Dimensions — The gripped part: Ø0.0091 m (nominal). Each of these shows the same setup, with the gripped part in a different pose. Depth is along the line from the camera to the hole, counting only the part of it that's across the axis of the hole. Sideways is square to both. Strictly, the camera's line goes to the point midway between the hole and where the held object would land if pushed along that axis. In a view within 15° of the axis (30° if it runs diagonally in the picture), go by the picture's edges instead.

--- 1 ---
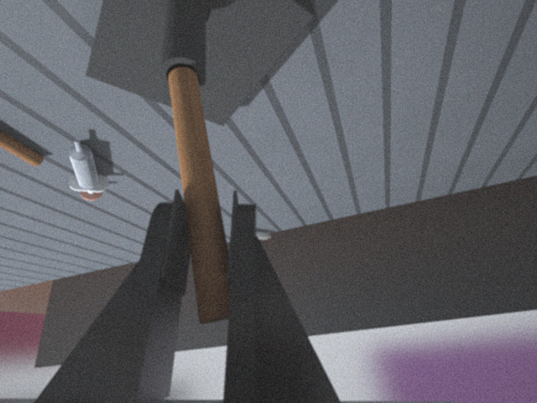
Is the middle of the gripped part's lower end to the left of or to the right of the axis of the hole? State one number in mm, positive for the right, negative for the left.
0.0
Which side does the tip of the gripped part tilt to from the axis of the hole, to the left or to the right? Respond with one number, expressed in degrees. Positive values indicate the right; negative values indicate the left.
-8
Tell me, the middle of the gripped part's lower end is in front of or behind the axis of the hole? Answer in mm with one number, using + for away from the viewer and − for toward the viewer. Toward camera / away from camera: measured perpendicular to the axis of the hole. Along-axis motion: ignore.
0.2
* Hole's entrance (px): [183, 76]
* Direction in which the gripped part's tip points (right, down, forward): [-0.22, -0.89, 0.41]

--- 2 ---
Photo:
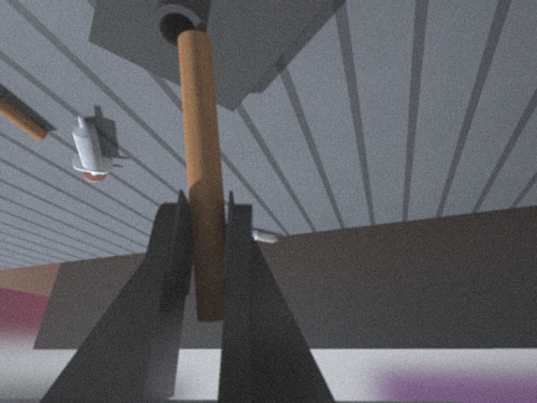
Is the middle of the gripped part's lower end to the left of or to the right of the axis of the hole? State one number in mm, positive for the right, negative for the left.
4.6
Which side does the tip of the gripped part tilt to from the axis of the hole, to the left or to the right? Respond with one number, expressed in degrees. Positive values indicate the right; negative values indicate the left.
-14
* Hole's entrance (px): [179, 31]
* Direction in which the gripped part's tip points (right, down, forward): [-0.10, -0.99, 0.12]

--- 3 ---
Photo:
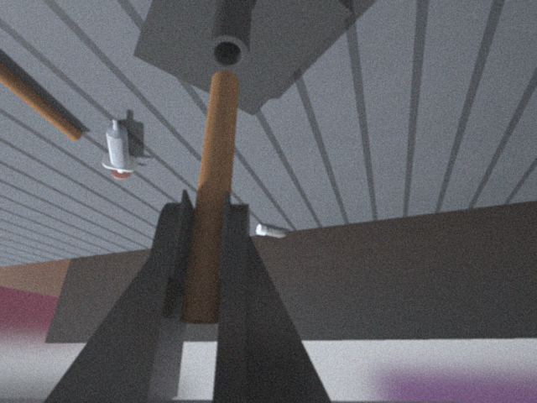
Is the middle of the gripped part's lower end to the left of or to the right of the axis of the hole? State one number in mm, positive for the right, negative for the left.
0.0
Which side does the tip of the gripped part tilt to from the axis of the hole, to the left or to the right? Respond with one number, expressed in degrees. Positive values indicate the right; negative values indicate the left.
0
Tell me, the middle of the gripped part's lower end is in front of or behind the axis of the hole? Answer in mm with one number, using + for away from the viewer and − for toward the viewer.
0.0
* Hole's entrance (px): [228, 55]
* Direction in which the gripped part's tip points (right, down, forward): [0.01, -0.89, 0.46]

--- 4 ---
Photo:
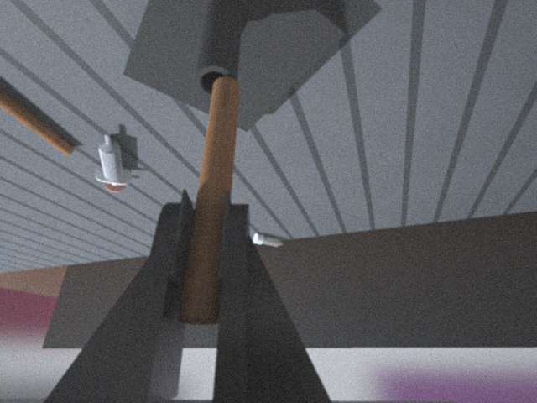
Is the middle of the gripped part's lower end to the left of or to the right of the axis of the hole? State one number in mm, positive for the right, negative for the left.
3.9
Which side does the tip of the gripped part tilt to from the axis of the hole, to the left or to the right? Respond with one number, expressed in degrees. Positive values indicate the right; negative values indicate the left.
1
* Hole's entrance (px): [215, 84]
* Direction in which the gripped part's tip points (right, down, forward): [0.01, -0.86, 0.51]
